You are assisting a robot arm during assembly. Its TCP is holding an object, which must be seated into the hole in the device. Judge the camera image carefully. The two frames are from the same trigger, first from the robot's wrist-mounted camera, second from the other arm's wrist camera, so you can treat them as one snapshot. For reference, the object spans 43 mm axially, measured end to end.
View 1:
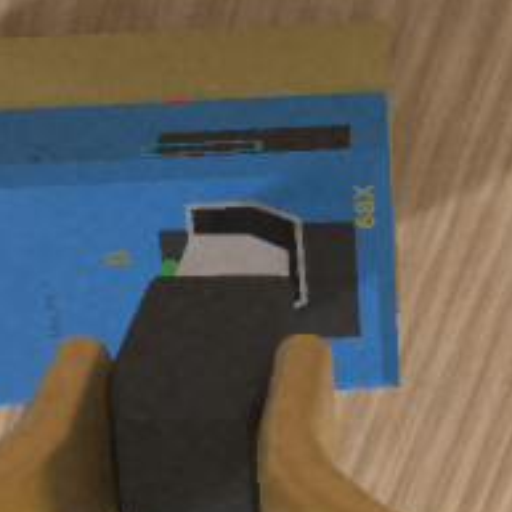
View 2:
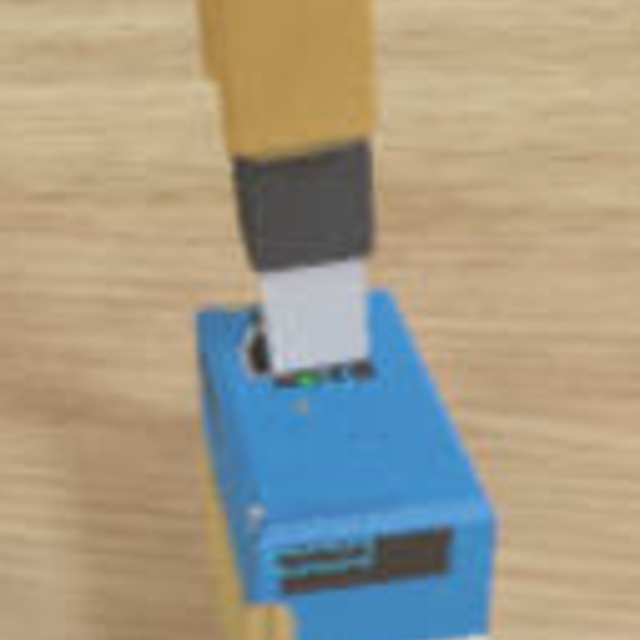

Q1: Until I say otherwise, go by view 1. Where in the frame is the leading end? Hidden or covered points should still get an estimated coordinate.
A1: [242, 289]

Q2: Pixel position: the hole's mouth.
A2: [247, 263]

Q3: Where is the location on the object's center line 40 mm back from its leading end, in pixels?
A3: [189, 468]

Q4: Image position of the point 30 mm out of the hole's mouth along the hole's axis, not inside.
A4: [226, 405]

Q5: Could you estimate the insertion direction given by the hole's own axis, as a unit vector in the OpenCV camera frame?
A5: [-0.01, -0.47, 0.88]

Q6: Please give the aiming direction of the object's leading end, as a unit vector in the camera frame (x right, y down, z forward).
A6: [0.03, -0.41, 0.91]

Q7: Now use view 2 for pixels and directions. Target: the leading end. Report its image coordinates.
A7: [314, 345]

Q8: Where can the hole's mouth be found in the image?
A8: [294, 349]

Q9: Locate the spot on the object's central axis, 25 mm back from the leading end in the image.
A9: [300, 169]

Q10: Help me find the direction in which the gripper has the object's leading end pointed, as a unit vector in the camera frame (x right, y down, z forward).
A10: [0.09, 0.71, 0.70]

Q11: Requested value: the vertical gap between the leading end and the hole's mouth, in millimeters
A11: 0.7 mm

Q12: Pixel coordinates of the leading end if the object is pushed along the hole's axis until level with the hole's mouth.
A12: [314, 350]

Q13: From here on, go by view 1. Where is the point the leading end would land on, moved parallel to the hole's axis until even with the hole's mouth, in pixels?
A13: [243, 286]

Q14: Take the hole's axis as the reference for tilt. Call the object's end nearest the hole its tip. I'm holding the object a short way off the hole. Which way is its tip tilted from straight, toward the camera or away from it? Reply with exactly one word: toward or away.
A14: away

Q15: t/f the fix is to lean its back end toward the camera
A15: false

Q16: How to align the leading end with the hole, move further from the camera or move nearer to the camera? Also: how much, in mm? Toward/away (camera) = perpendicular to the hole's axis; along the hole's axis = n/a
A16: nearer, 2.7 mm

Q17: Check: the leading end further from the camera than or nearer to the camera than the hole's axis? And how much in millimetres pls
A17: further, 2.7 mm

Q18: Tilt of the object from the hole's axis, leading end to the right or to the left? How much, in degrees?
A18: right, 3.1°

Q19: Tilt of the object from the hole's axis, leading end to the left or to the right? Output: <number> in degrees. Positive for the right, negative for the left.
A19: 3.1

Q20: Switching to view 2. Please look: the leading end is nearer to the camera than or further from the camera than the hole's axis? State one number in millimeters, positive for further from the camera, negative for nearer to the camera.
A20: -0.2
